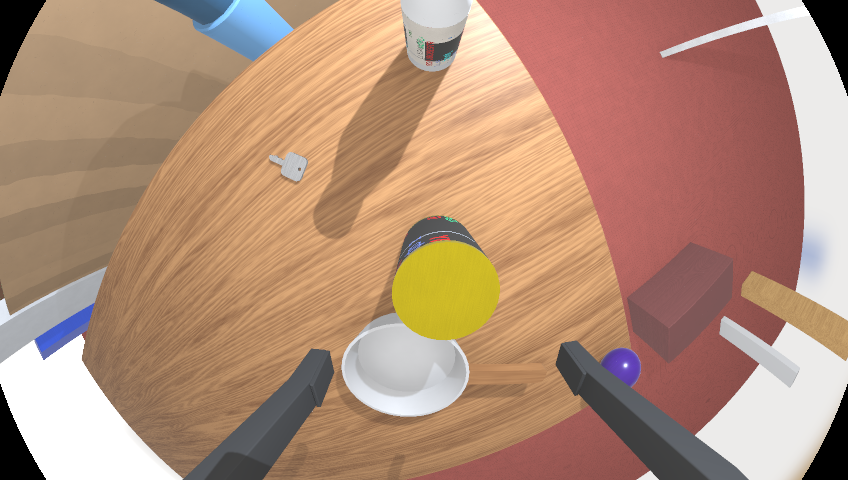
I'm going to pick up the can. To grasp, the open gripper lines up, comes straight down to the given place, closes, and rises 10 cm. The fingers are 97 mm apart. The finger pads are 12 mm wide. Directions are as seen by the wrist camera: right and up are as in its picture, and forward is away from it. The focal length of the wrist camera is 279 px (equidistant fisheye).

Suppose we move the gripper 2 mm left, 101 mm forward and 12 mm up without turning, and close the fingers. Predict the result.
It's held firmly, and lifts cleanly.

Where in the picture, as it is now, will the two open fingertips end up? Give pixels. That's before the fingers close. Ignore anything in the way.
(371, 291) and (498, 289)

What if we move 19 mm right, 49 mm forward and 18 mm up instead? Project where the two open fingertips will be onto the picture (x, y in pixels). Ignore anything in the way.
(389, 298) and (551, 292)

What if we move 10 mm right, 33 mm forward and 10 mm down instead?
(370, 353) and (546, 345)
